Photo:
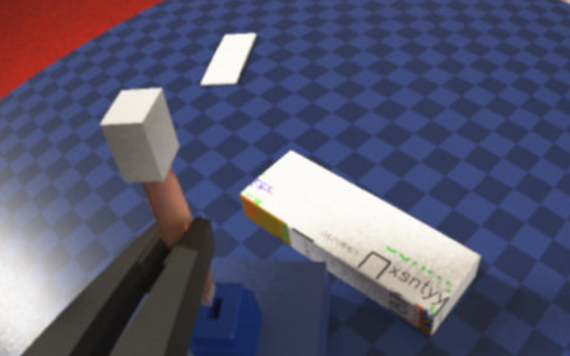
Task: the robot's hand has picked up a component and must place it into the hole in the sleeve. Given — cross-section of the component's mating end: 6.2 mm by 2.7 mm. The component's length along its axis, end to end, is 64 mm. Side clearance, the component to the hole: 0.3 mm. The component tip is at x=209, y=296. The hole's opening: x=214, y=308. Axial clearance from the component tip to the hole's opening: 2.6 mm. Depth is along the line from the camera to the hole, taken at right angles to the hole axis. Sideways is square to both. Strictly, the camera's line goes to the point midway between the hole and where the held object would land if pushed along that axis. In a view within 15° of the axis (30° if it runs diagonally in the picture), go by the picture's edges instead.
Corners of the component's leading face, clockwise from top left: x=207, y=287, x=216, y=287, x=211, y=306, x=202, y=306
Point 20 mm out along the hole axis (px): x=193, y=267
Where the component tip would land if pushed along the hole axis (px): x=211, y=301
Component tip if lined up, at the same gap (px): x=212, y=303
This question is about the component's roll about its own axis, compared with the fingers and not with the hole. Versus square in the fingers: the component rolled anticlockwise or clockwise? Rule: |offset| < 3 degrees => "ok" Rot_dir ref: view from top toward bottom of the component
ok
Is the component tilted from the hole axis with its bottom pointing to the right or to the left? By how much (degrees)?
Left, 1 degree
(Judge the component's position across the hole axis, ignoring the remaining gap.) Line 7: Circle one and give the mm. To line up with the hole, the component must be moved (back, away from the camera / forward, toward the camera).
Forward, toward the camera, 2.4 mm
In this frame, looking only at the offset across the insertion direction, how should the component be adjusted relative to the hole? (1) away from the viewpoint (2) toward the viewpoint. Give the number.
2
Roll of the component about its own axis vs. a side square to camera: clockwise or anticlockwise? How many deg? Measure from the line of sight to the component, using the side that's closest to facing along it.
Clockwise, 34 degrees
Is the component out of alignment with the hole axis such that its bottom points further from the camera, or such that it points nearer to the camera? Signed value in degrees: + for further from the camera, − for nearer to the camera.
-1
